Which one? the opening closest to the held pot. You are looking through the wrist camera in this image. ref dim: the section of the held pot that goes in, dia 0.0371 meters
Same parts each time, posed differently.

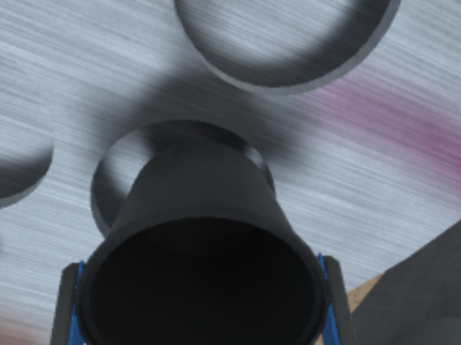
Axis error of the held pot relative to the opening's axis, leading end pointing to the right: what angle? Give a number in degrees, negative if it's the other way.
0
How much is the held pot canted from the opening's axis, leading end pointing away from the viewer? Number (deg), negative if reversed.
0
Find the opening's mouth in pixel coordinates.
(183, 205)
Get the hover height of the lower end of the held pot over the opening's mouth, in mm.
1.9

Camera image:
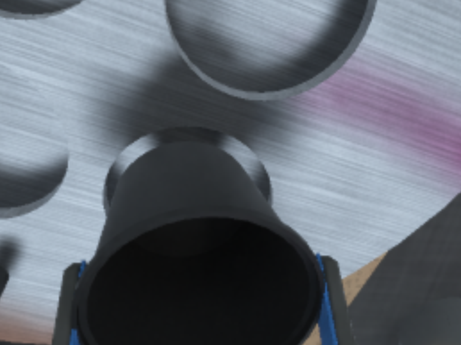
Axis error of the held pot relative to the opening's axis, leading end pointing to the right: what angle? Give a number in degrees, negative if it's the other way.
-6
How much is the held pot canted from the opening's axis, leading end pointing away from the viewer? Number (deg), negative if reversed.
1
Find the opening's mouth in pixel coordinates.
(188, 203)
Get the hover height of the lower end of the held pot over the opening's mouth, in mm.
11.9

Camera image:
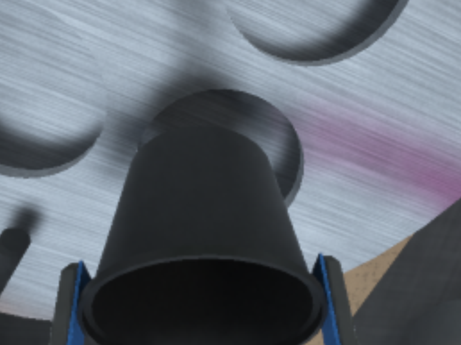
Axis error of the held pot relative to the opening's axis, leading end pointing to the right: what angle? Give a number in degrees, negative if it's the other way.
1
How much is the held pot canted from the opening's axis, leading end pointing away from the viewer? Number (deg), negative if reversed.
-20
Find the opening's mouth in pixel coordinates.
(219, 171)
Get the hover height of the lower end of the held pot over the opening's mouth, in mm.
17.3

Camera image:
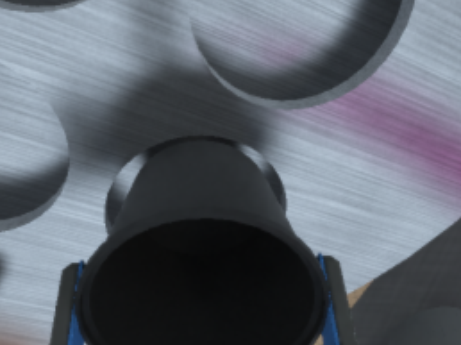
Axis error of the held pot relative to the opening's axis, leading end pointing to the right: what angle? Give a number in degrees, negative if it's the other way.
4
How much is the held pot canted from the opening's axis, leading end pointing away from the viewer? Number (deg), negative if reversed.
1
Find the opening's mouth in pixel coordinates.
(197, 217)
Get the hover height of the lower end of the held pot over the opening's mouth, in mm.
1.5

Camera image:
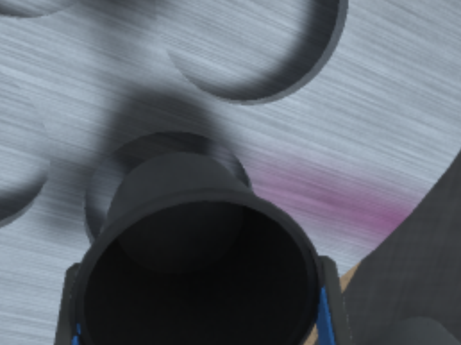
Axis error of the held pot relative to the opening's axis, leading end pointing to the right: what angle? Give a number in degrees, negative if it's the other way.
0
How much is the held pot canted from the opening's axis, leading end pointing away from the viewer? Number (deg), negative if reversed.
0
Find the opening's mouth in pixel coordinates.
(171, 213)
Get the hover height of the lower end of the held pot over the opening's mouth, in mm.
10.7

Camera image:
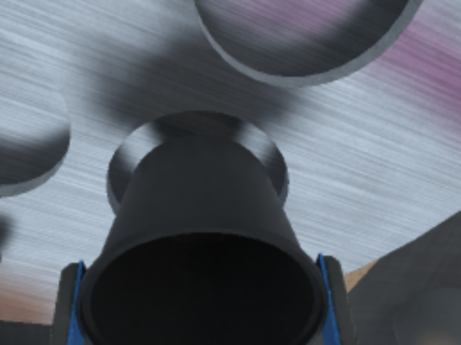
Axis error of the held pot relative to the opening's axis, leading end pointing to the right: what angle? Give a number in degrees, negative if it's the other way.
0
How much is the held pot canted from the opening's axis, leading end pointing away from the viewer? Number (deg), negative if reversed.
0
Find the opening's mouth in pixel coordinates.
(198, 191)
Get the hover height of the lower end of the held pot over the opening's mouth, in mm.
5.0

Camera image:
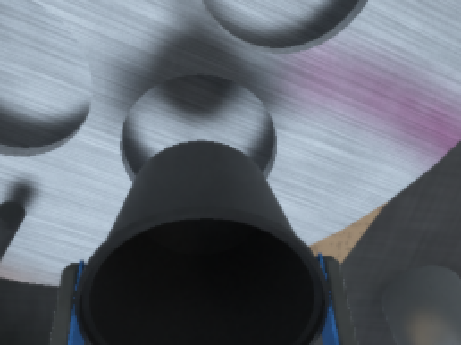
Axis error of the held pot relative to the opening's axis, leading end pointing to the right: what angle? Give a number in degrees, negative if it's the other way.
0
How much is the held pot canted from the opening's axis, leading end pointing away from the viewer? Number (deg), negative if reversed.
0
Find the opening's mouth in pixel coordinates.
(199, 150)
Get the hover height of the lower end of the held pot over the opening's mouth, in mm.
29.7

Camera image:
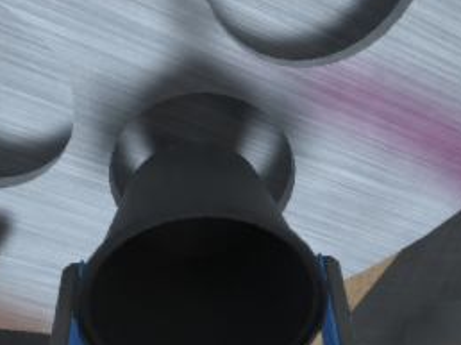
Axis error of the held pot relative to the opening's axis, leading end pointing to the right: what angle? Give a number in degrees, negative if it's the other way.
-2
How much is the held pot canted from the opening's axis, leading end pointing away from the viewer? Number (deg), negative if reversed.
1
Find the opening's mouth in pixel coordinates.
(202, 181)
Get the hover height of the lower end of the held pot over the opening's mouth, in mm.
4.5
